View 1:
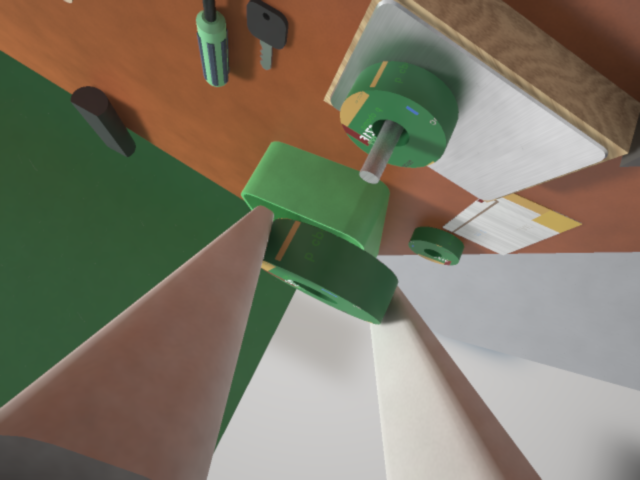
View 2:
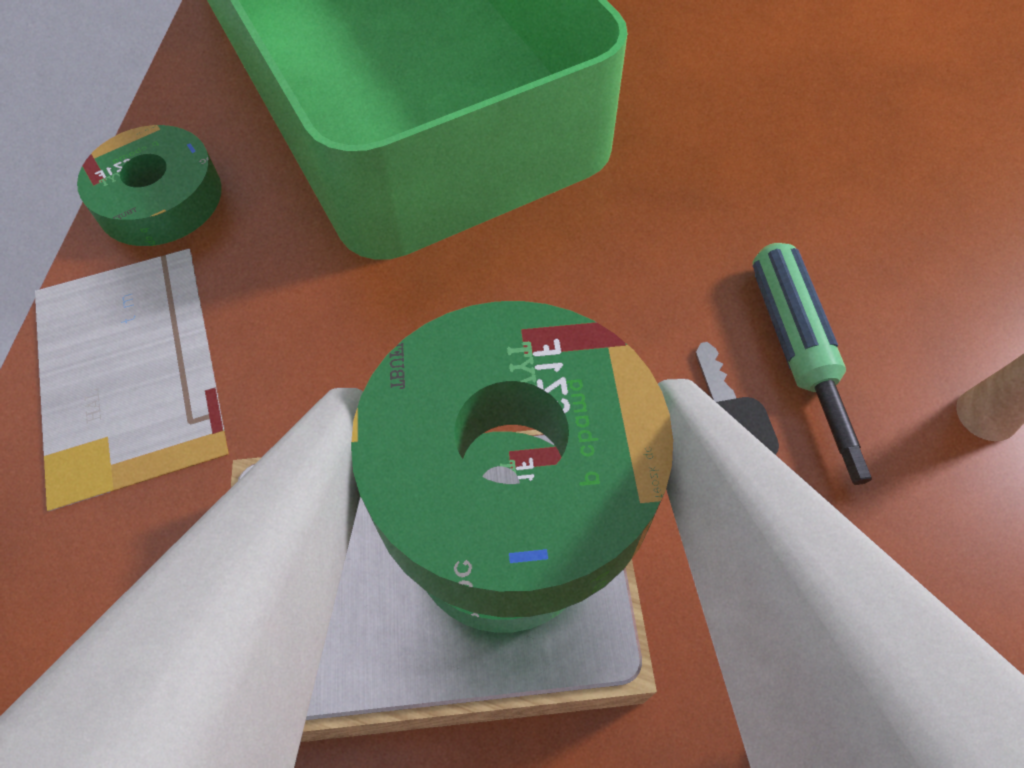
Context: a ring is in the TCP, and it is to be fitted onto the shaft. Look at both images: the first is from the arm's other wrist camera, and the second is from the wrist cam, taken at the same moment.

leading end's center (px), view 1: (334, 253)
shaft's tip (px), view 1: (368, 177)
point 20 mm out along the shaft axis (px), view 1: (348, 219)
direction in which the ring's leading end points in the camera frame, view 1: [0.45, -0.87, 0.23]
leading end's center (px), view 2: (512, 470)
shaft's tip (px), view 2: (499, 484)
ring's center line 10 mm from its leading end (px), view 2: (511, 444)
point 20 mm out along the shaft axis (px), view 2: (497, 445)
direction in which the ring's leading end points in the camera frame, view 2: [0.02, 0.51, 0.86]
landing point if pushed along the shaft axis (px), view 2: (514, 542)
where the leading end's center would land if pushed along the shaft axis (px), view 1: (378, 164)
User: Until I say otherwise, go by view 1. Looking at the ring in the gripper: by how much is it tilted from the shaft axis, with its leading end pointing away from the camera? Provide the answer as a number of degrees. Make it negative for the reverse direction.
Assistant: -1
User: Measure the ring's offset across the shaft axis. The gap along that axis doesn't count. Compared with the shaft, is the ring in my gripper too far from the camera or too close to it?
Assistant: It's too close to the camera.
